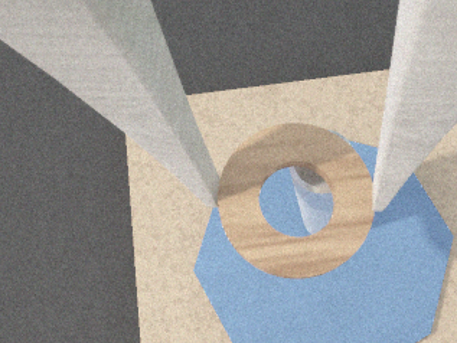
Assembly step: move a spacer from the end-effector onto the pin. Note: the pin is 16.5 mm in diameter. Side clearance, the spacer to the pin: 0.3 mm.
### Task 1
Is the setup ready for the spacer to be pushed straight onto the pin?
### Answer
No. Swing the spacer's top 9 deg left and 4 deg to the far side, pivoting on its leading end. Shift the spacer 8 mm right and 12 mm to the far side. Then guide it straight on.
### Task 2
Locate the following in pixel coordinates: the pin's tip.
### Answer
(322, 159)
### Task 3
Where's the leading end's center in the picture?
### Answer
(296, 203)
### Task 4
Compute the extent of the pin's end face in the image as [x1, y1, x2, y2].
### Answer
[293, 131, 350, 187]
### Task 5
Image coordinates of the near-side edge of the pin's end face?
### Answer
(326, 186)
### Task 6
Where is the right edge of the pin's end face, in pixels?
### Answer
(350, 154)
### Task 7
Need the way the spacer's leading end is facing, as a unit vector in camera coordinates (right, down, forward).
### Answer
[-0.15, 0.13, 0.98]
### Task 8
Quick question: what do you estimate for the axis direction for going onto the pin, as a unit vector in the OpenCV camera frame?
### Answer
[0.01, 0.18, 0.98]
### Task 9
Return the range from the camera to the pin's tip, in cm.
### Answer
14.4 cm
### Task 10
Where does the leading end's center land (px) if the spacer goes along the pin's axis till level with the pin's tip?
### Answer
(298, 210)
